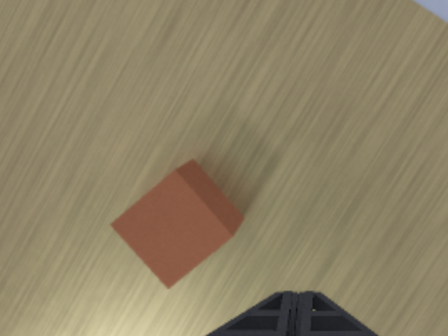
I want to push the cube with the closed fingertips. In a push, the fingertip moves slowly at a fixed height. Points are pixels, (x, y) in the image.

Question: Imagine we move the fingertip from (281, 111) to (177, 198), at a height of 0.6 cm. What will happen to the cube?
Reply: It slides, and turns counterclockwise by about 50° (seen from above).
